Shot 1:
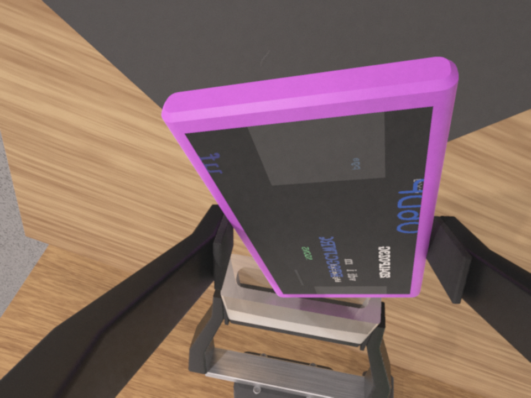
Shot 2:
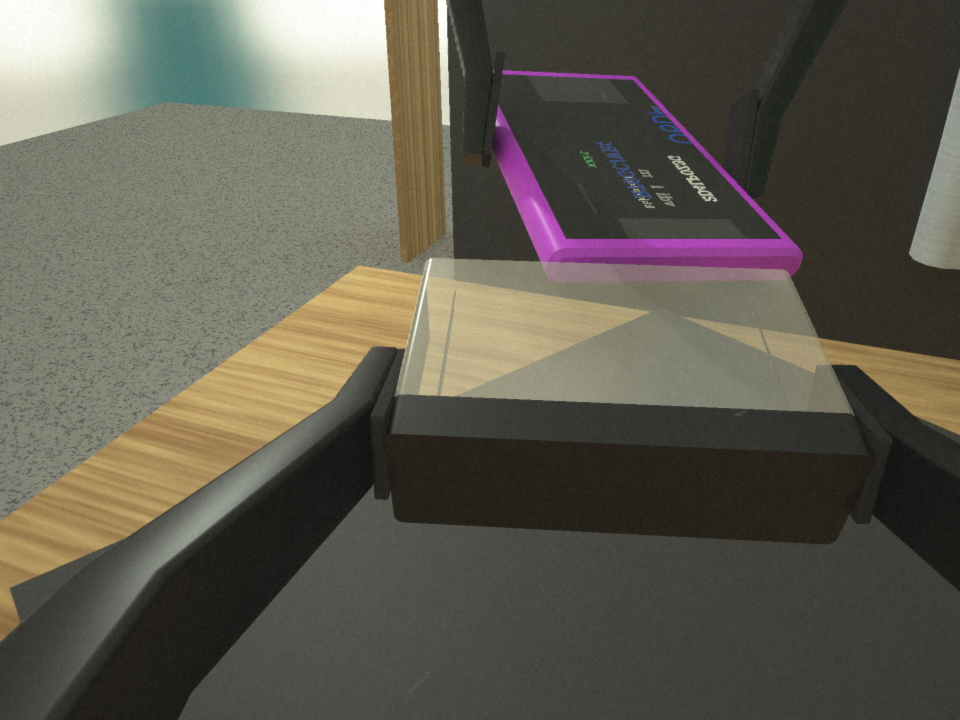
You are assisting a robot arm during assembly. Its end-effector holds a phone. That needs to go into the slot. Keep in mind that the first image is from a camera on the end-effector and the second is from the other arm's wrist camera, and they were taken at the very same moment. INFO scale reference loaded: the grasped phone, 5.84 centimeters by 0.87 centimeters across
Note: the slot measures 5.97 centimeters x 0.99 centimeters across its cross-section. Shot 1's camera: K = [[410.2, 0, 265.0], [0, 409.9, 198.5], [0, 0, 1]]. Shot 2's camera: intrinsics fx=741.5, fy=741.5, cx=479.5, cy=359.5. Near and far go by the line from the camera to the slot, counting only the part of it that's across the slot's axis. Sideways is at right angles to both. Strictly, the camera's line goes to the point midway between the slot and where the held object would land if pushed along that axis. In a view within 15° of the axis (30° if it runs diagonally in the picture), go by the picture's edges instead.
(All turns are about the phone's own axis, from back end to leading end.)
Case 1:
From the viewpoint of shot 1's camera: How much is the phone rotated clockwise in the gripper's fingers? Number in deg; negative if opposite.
1.1
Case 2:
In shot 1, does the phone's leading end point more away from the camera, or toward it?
away
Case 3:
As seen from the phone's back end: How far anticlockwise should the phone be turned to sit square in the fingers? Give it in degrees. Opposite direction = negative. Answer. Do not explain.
1.1
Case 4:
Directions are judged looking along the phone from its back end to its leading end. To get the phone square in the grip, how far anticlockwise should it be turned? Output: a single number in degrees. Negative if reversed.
1.1
